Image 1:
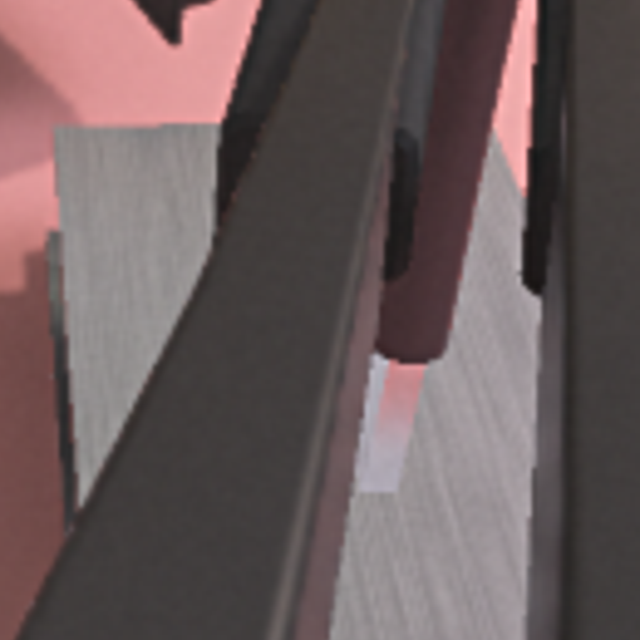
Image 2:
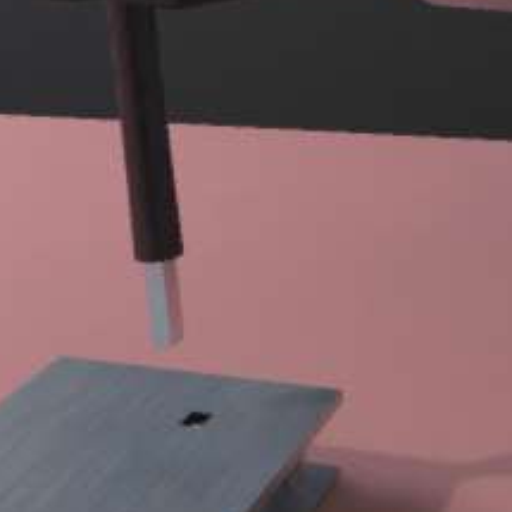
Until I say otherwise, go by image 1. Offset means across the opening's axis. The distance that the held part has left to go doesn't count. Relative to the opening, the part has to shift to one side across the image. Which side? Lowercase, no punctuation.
left
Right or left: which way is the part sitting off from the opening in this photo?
right
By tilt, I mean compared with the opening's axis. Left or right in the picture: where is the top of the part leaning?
Right
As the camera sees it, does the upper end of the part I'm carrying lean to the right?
Yes
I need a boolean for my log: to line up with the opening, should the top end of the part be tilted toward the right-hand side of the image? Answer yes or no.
no
